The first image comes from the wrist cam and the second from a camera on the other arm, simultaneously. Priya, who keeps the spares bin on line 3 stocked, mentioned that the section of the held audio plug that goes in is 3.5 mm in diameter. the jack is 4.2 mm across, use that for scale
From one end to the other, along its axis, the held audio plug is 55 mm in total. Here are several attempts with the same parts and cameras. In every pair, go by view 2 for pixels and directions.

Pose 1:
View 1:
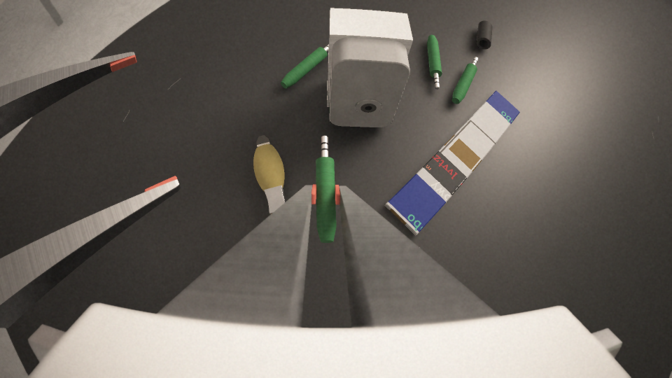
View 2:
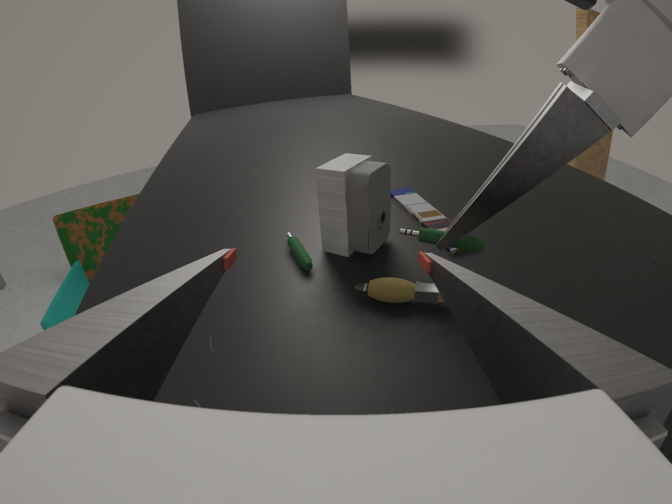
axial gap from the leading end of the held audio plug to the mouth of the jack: 22.8 mm

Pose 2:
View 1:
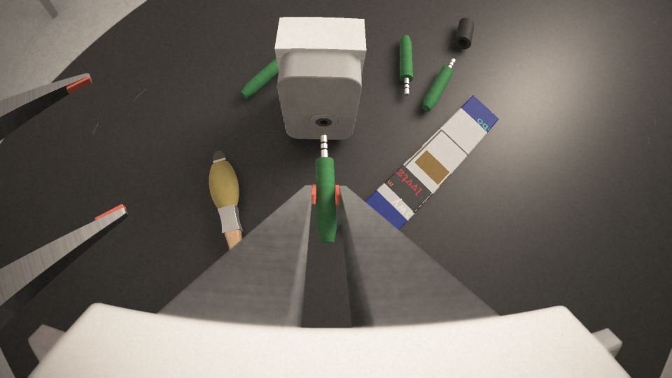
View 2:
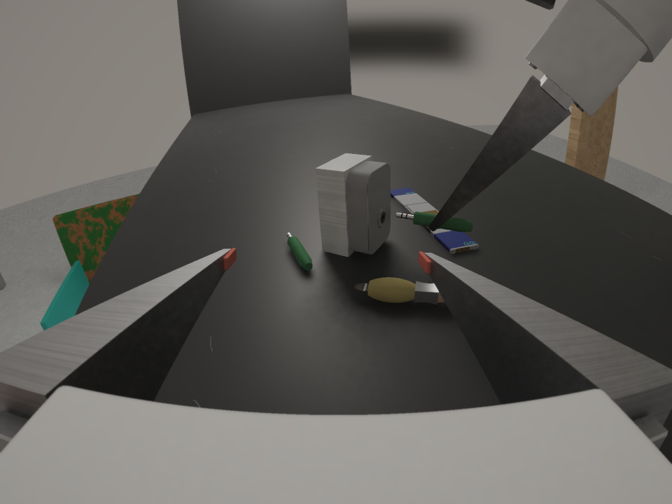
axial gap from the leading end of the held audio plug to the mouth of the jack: 10.2 mm

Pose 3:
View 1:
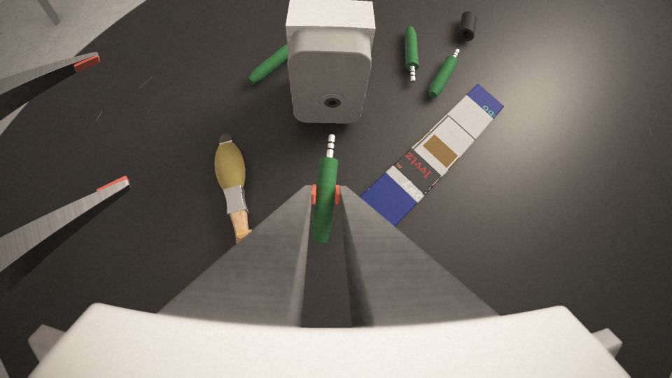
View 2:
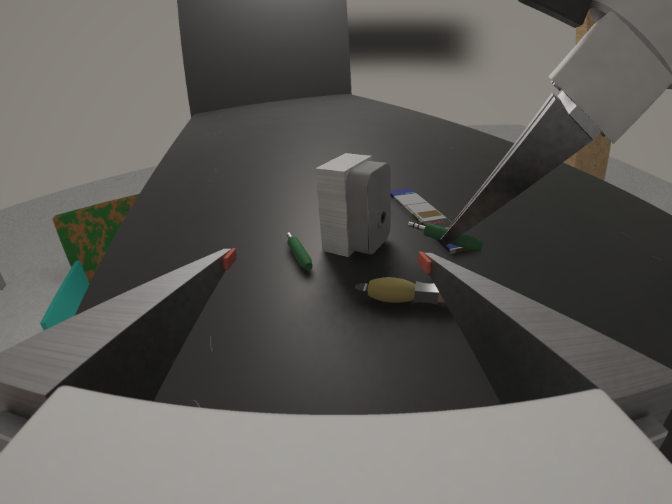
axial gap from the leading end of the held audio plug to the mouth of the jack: 19.8 mm

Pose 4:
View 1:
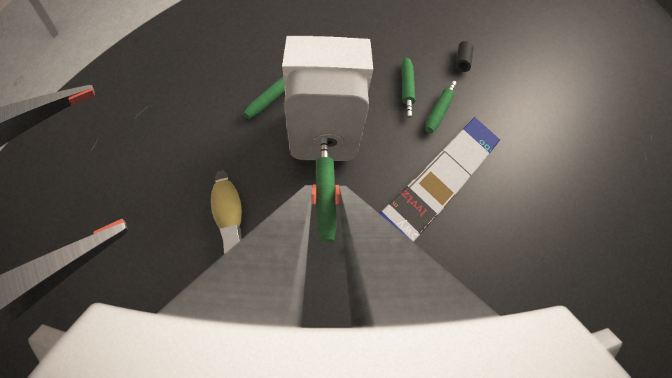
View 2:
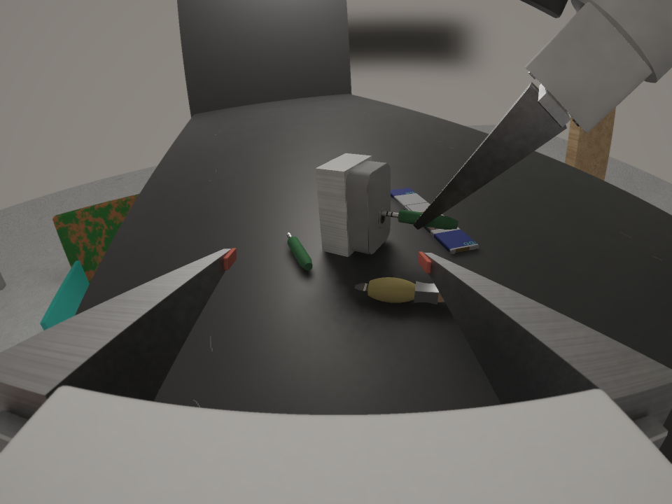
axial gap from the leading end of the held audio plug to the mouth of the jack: 0.2 mm

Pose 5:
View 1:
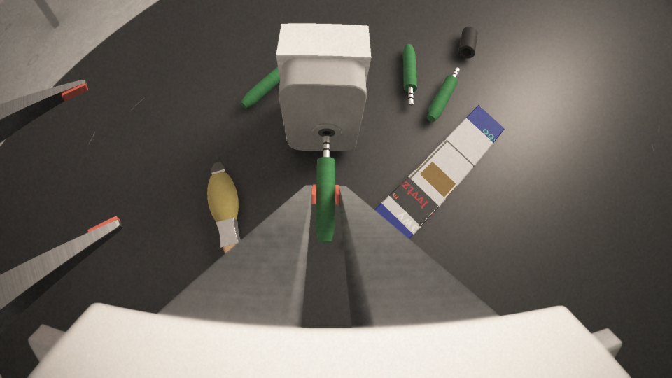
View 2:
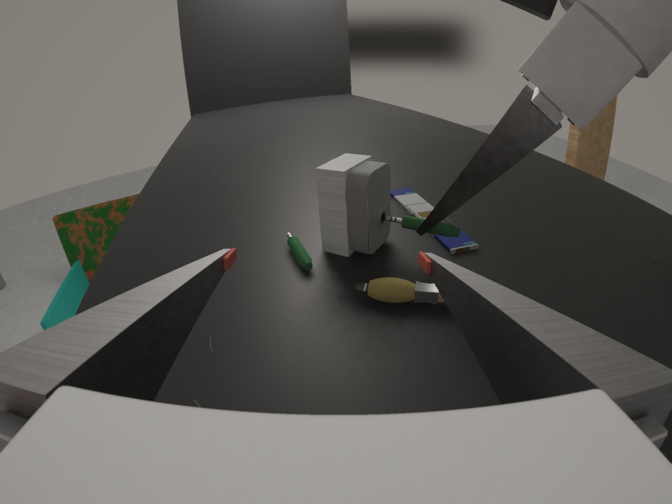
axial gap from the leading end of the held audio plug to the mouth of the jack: 2.2 mm

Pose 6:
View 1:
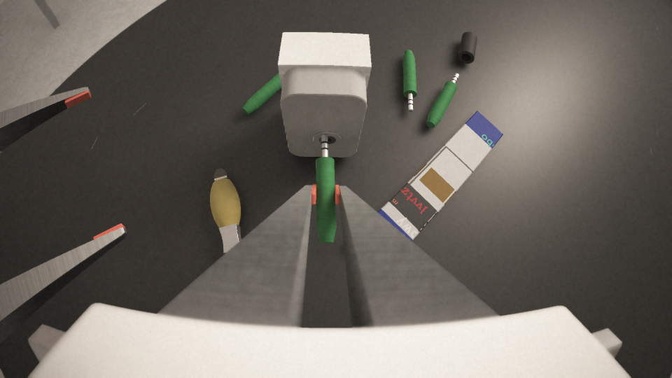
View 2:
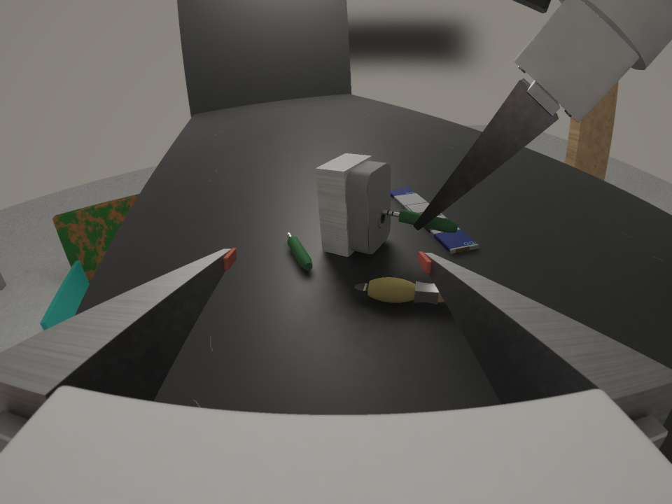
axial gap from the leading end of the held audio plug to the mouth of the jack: 0.2 mm
